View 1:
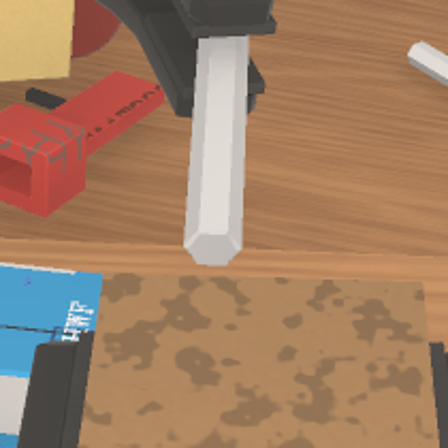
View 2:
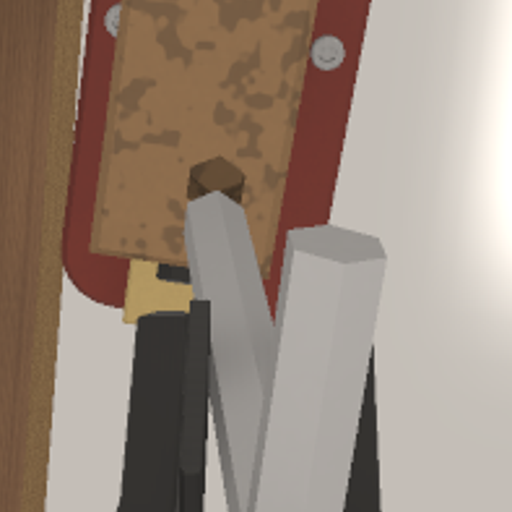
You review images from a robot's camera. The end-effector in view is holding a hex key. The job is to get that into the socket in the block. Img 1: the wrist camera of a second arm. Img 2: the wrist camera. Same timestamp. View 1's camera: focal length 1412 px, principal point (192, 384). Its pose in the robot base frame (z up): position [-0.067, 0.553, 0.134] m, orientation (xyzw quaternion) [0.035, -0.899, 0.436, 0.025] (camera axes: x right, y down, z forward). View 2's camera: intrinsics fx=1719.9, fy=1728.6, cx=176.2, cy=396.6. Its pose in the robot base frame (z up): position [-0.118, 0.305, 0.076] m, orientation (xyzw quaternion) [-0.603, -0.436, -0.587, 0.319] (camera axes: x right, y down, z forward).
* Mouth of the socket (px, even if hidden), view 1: (202, 322)
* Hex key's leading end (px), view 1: (212, 249)
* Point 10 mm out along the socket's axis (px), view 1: (207, 251)
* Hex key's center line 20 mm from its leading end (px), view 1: (219, 112)
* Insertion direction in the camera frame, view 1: [-0.05, 0.70, -0.71]
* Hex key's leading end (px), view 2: (213, 219)
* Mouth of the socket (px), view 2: (215, 186)
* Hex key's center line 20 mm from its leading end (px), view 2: (232, 315)
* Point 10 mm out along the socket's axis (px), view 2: (212, 223)
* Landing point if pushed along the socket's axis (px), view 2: (216, 180)
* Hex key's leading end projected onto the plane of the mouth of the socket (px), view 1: (207, 323)
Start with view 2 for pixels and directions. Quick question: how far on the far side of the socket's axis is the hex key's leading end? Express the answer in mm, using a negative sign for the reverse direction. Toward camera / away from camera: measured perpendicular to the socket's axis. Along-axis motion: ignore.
-0.5
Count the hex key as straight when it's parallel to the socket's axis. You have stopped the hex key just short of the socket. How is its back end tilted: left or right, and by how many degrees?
Right, 5.7°
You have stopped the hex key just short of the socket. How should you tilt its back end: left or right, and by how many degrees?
Left, 5.7°
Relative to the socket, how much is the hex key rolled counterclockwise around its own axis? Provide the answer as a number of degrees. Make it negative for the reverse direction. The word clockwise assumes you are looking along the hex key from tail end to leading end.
1.9
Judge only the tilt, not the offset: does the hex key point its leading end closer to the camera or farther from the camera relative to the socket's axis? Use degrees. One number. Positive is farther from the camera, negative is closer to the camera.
-0.6
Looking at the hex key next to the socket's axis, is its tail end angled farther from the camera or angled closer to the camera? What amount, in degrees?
0.6° farther
